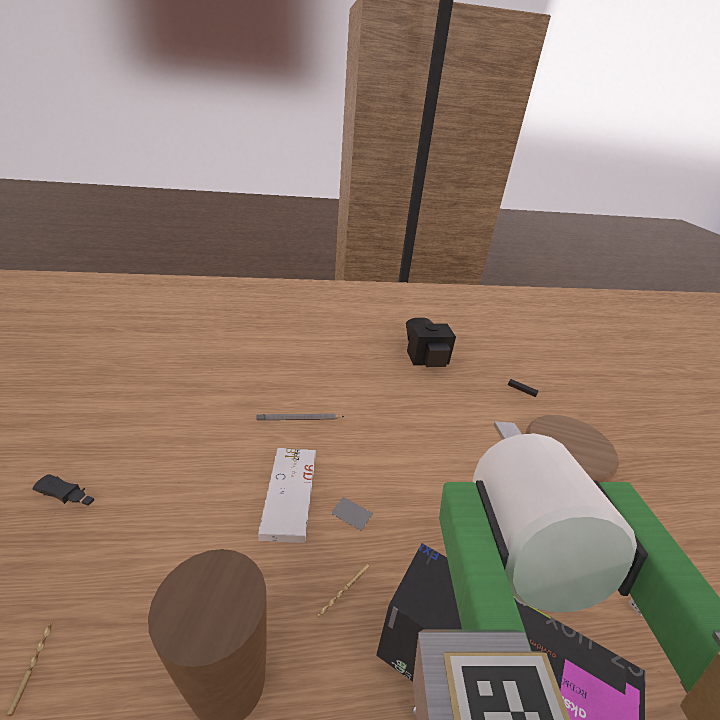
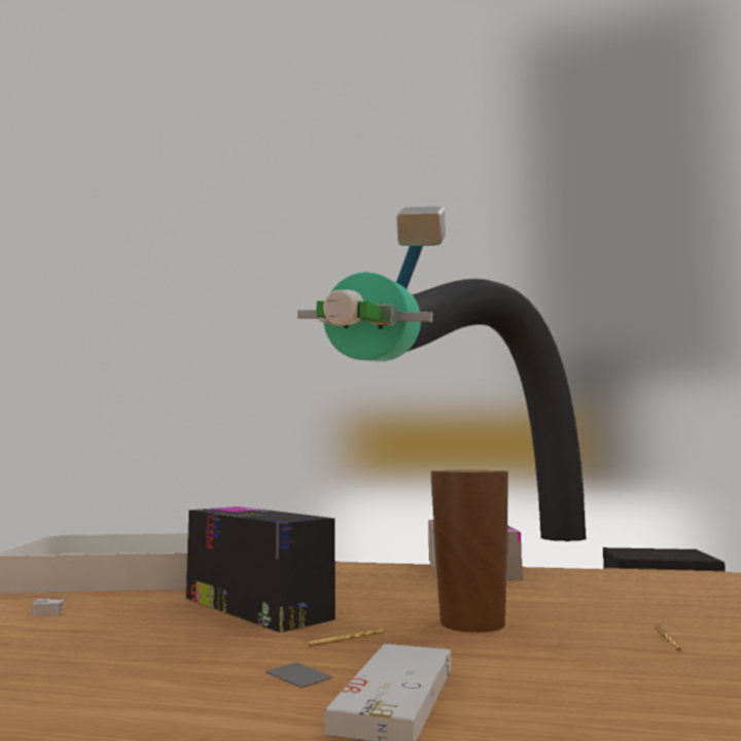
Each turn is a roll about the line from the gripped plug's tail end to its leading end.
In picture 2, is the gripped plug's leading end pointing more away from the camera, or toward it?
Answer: toward

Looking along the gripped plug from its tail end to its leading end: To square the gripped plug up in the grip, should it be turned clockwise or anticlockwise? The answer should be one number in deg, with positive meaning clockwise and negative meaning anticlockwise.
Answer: -5

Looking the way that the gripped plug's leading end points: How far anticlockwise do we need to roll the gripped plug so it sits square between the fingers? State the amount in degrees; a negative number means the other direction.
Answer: 5
